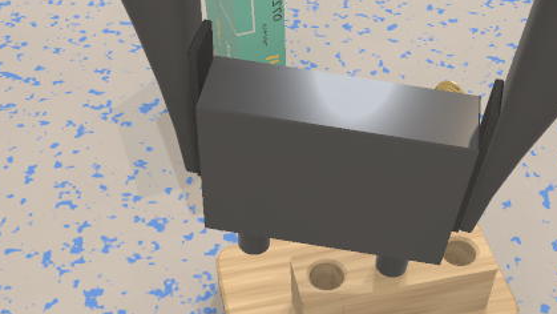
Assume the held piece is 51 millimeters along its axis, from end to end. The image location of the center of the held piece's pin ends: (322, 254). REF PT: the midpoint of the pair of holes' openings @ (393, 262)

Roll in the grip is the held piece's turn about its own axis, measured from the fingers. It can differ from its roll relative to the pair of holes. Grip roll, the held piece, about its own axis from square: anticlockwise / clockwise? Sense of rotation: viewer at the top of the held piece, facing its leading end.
anticlockwise
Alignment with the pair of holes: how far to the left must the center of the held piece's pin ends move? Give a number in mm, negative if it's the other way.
-19
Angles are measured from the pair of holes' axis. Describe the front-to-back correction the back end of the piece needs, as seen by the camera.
Leaning away from the camera
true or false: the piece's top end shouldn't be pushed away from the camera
false
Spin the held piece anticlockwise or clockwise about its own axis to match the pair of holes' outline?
anticlockwise
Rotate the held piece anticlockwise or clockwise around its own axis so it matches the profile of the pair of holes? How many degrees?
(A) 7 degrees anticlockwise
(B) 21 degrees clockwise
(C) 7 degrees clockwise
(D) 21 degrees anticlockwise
D
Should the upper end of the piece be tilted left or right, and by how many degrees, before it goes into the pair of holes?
Left, 4 degrees
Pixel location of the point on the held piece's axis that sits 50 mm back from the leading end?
(341, 106)
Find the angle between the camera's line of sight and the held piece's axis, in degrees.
38 degrees
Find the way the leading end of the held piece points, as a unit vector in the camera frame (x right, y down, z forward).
[-0.07, 0.55, 0.83]
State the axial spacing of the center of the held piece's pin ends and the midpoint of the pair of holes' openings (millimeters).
2 mm
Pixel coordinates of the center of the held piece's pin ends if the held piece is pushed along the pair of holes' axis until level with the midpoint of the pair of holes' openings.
(322, 259)
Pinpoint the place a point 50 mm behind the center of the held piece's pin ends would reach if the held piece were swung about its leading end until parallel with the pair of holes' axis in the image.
(324, 96)
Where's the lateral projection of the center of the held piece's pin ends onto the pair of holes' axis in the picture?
(394, 257)
